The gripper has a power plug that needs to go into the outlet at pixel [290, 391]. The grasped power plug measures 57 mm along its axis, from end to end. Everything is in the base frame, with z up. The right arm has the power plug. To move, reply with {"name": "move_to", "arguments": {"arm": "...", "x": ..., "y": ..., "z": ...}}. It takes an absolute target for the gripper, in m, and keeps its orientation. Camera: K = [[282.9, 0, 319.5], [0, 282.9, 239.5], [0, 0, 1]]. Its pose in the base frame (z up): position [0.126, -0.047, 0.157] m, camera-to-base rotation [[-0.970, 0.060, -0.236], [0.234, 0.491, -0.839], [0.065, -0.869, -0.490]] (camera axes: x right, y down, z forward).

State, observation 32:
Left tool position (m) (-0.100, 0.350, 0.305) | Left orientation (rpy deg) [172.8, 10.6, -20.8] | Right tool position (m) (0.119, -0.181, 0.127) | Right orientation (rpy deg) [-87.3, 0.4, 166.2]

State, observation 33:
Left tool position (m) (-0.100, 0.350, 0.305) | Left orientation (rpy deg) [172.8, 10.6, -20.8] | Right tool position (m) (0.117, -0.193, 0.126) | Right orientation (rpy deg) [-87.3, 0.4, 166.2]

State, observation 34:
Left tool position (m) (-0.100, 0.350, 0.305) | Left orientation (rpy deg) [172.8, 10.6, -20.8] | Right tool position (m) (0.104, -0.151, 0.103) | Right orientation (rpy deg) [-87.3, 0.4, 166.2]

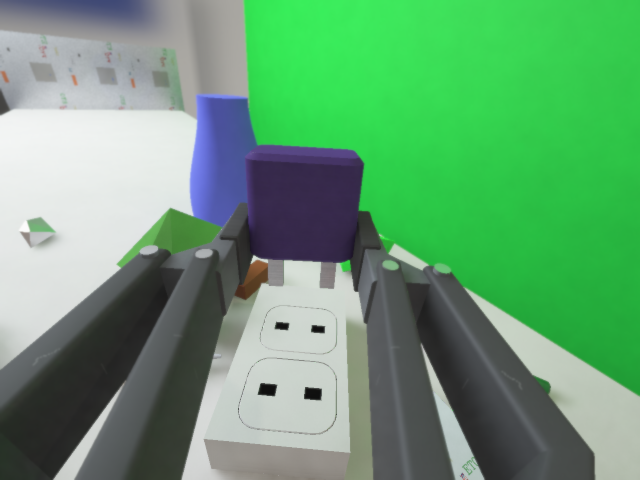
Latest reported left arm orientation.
[172.8, 10.6, -20.8]
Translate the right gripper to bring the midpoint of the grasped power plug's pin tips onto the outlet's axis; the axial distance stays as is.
{"name": "move_to", "arguments": {"arm": "right", "x": 0.110, "y": -0.137, "z": 0.103}}
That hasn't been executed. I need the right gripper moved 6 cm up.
{"name": "move_to", "arguments": {"arm": "right", "x": 0.104, "y": -0.151, "z": 0.163}}
